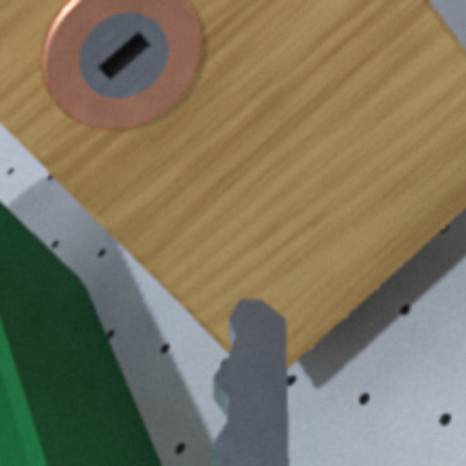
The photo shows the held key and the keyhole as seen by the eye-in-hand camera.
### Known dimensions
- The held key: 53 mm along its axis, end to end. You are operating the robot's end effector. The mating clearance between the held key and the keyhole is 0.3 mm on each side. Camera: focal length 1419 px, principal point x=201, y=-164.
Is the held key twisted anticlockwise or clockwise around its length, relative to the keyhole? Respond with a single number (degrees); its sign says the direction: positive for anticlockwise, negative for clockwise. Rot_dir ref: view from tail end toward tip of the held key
-37
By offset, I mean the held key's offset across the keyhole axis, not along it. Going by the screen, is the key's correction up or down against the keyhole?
The correction is up on the screen.
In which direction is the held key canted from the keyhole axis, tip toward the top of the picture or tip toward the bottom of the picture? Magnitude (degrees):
up, 1 degree
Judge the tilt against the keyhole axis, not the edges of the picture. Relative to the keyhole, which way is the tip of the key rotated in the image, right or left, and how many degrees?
Right, 22 degrees
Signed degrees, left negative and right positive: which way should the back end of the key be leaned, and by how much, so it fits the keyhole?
+22°
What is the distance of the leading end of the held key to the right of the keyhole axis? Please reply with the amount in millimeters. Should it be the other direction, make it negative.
-4.1
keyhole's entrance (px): x=124, y=55
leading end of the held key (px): x=250, y=308
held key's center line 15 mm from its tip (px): x=249, y=411
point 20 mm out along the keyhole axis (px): x=169, y=120
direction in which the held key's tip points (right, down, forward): [0.04, -0.30, 0.95]
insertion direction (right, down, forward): [-0.33, -0.27, 0.90]
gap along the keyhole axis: 58.8 mm
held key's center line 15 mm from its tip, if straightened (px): x=310, y=402
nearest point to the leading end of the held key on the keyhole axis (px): x=288, y=292
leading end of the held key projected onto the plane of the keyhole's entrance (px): x=96, y=66
